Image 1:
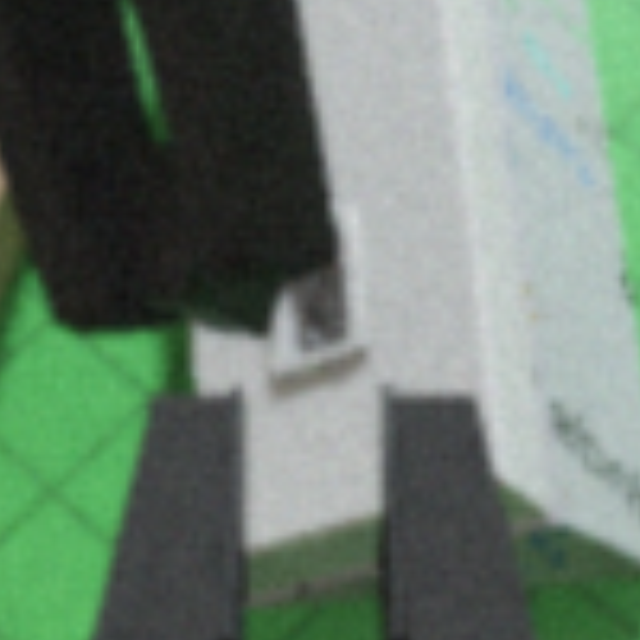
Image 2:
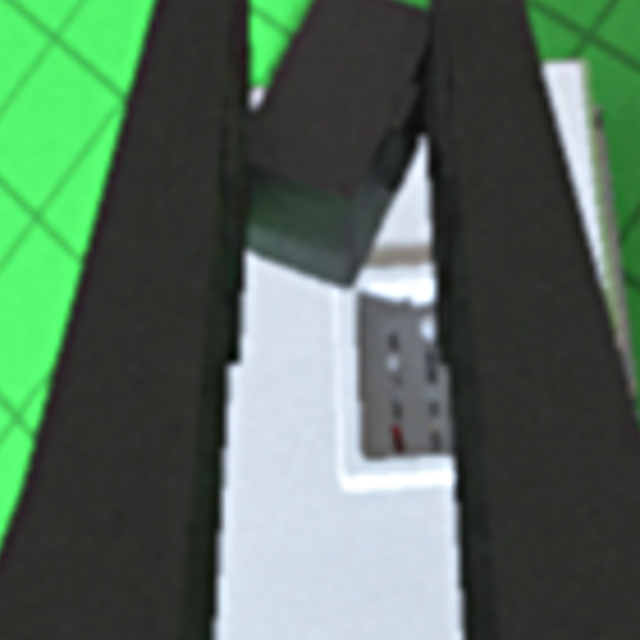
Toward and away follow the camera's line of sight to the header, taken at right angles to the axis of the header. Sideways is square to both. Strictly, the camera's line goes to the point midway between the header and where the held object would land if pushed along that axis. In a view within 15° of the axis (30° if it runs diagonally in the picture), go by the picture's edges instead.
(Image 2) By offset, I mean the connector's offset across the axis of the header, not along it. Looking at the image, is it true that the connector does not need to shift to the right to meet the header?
No
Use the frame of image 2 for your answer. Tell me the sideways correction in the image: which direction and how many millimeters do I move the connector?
Right, 2.6 mm
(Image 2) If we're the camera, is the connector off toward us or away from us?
away from us
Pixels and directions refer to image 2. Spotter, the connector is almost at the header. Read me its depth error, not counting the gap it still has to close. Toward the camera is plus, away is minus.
-6.9 mm
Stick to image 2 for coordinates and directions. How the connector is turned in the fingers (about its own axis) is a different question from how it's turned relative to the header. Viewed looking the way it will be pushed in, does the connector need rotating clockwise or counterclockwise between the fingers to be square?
counterclockwise
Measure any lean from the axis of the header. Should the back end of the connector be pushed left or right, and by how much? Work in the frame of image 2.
Left, 6.4°
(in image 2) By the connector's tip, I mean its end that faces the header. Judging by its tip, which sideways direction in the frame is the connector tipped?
Left
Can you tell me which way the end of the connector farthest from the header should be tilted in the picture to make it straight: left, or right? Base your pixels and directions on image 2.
Left
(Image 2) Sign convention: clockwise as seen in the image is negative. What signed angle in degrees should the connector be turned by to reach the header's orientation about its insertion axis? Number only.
24.7
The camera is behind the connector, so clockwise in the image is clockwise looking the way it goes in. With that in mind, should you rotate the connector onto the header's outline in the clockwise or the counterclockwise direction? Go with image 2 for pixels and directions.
Rotate it in the counterclockwise direction.
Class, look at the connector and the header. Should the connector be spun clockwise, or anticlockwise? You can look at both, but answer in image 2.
anticlockwise
